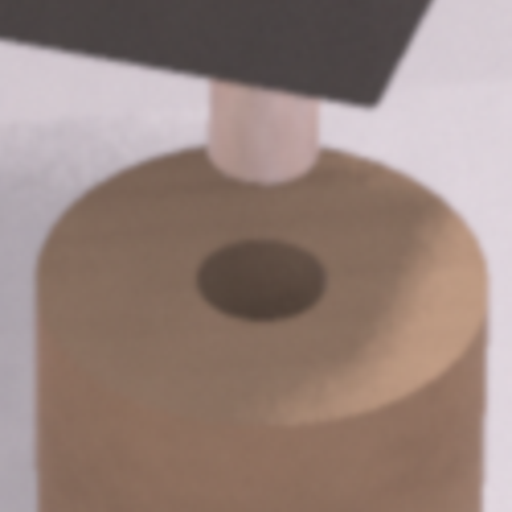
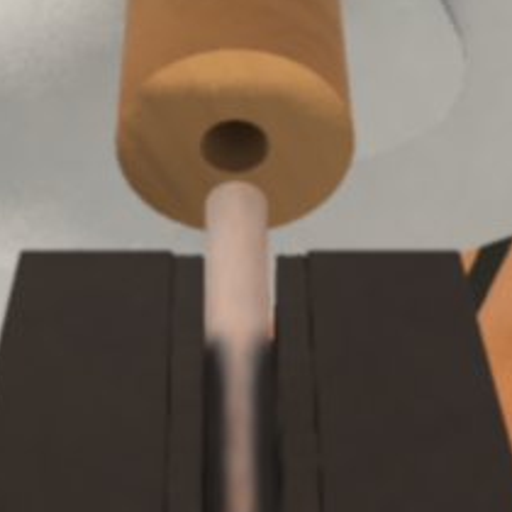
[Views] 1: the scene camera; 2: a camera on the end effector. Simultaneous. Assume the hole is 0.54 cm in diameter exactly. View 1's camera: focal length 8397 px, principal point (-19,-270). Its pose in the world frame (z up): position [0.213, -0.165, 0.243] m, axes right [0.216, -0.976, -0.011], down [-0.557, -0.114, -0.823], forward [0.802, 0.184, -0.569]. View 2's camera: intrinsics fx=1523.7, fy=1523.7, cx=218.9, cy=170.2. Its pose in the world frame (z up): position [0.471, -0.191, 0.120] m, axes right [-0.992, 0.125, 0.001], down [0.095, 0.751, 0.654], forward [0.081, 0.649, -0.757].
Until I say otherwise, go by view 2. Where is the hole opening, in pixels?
(234,146)
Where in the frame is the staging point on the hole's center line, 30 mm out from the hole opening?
(238,451)
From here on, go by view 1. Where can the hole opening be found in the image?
(261,280)
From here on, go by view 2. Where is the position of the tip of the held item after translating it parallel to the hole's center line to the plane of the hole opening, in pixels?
(235,146)
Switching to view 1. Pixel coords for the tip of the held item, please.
(262,153)
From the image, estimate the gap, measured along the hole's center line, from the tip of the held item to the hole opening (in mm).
7
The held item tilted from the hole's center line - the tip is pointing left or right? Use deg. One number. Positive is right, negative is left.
-2
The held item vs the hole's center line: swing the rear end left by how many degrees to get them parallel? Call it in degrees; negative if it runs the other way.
2
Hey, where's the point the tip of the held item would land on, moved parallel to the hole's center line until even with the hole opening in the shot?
(261,280)
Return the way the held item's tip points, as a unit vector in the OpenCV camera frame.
[-0.02, 0.82, 0.58]
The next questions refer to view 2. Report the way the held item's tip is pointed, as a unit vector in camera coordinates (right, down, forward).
[0.00, -0.63, 0.77]
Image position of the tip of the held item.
(236,202)
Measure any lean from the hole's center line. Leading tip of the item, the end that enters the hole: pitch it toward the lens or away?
Toward the lens
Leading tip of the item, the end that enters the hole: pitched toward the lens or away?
Away
